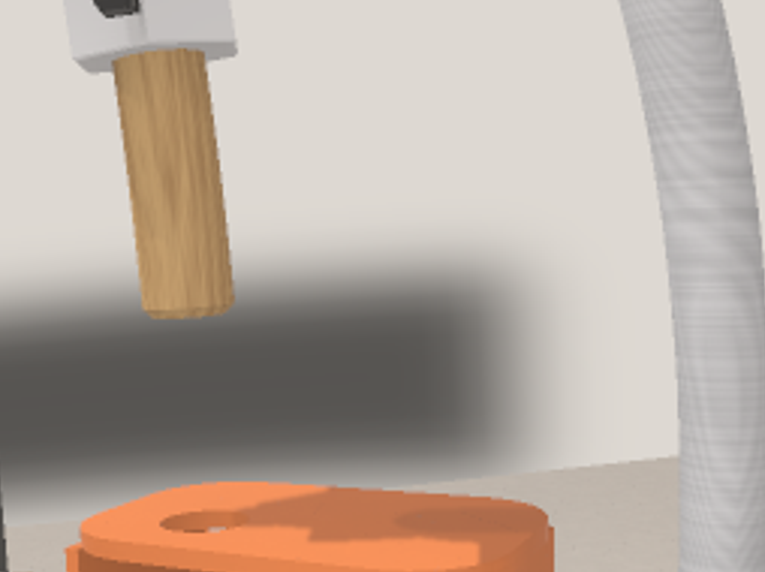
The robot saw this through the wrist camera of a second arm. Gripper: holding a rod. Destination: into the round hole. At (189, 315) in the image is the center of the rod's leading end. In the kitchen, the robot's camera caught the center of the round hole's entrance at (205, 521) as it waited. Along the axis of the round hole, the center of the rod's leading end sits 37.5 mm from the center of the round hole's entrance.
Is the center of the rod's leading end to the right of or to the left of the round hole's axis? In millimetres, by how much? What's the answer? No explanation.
0.1 mm right

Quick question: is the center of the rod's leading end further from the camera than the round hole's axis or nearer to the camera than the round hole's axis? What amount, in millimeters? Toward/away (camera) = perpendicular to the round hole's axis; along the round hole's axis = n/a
Hard to tell from this view: probably between 7.0 mm nearer and 3.0 mm further. A closer look or another angle would help.
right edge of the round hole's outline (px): (251, 518)
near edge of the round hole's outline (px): (205, 532)
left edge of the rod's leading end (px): (153, 318)
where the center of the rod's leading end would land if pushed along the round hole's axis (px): (205, 521)
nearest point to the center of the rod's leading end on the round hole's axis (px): (189, 315)
